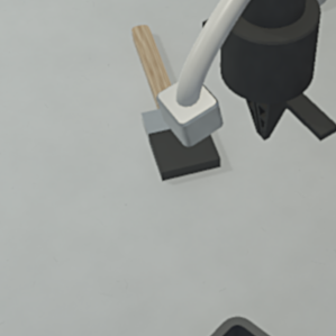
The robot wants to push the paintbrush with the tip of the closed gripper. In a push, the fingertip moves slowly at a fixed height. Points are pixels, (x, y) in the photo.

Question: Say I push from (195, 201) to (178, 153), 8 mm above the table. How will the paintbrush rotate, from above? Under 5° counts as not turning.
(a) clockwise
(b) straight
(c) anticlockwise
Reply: b
